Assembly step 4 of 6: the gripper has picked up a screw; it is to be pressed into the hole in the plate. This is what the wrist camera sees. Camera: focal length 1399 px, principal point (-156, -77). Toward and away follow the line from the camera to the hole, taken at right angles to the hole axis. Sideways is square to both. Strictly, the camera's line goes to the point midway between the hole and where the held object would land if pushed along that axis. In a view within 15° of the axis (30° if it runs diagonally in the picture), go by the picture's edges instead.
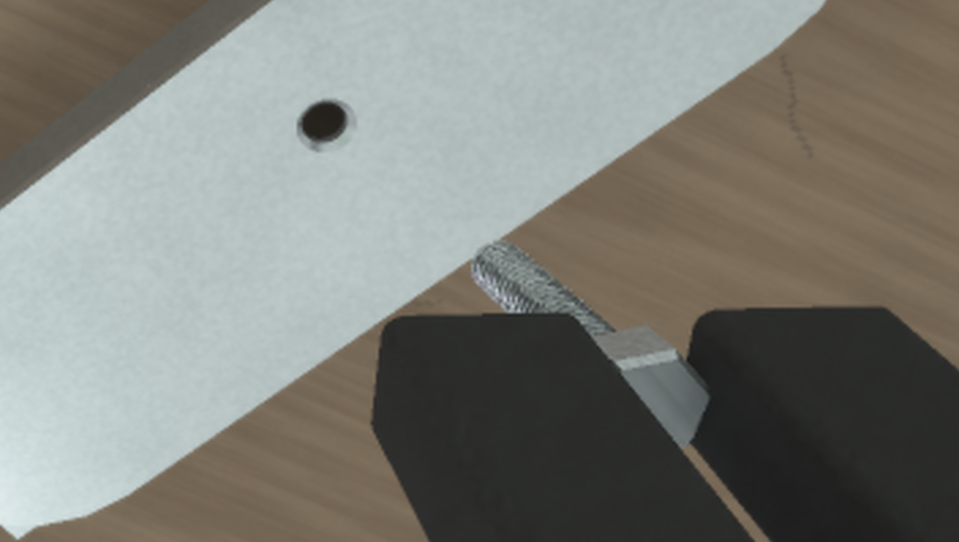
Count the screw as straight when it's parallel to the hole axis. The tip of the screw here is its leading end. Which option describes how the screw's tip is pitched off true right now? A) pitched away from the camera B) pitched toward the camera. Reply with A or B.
A
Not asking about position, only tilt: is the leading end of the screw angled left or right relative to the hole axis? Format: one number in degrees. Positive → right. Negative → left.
-6
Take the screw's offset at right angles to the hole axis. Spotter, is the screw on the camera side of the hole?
Yes
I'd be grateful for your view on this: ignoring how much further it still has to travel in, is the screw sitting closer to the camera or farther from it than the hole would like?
closer
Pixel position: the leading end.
(497, 265)
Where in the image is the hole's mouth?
(326, 126)
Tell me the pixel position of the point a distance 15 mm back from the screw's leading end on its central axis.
(606, 363)
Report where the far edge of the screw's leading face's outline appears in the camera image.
(512, 286)
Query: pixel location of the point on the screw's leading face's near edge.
(481, 244)
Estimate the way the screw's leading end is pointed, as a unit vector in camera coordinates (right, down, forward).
[0.01, -0.16, 0.99]
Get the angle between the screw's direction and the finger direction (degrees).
10
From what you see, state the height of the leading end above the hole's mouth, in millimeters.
28
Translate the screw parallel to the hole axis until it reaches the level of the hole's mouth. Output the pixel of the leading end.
(367, 93)
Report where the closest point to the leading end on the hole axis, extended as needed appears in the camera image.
(444, 304)
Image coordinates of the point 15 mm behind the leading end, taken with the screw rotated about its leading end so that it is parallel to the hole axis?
(599, 401)
